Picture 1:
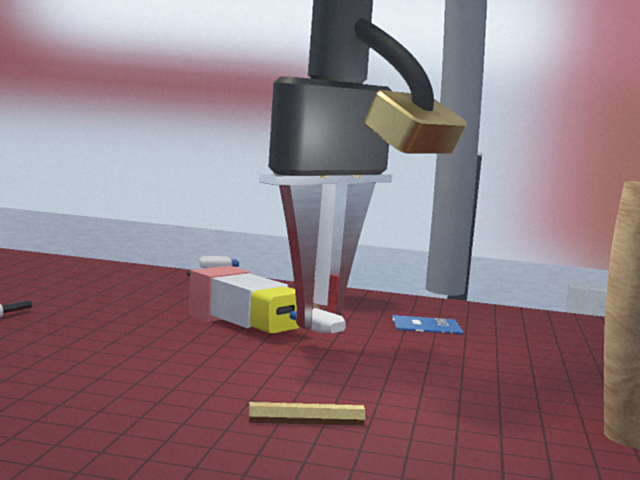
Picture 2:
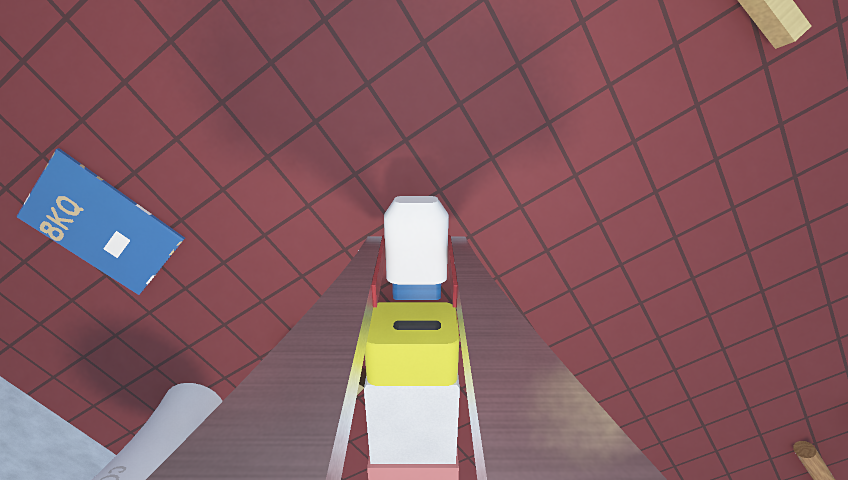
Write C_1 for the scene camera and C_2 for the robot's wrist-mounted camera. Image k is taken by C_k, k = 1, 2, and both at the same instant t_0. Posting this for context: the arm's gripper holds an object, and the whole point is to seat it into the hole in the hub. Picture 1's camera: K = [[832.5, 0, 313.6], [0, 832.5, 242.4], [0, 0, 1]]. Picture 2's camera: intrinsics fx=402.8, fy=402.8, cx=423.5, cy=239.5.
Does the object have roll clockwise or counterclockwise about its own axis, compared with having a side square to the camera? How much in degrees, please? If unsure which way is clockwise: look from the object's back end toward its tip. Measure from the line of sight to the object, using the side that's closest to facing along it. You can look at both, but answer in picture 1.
20 deg counterclockwise
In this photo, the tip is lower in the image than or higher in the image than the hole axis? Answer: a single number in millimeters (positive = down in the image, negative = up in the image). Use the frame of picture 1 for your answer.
0
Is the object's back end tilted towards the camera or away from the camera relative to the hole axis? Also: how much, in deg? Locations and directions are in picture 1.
0 deg
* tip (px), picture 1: [298, 314]
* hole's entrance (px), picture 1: [285, 309]
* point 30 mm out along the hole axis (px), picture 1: [314, 319]
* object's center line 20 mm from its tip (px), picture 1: [317, 320]
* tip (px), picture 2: [416, 296]
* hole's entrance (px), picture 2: [417, 325]
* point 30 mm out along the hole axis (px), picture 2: [416, 259]
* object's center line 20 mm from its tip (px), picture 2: [416, 250]
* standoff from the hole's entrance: 14 mm
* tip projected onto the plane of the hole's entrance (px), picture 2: [417, 325]
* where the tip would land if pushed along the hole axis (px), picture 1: [285, 309]
